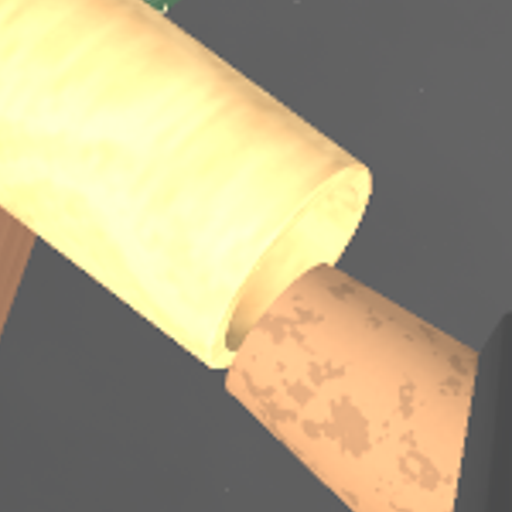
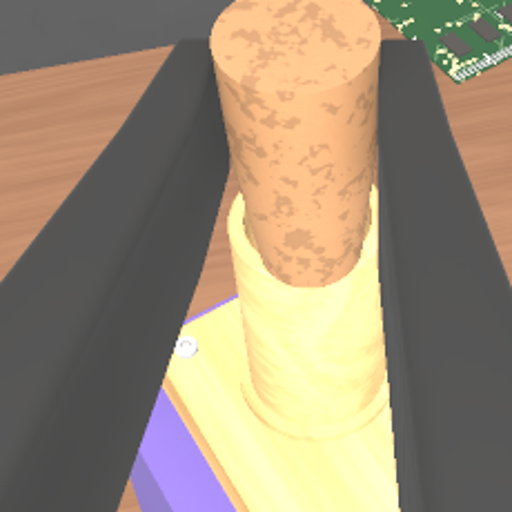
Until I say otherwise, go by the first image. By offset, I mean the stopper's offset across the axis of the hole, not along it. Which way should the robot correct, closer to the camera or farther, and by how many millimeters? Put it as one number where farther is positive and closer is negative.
+8.0 mm
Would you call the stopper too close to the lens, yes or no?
Yes
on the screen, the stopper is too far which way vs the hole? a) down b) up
a
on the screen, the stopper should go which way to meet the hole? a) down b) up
b
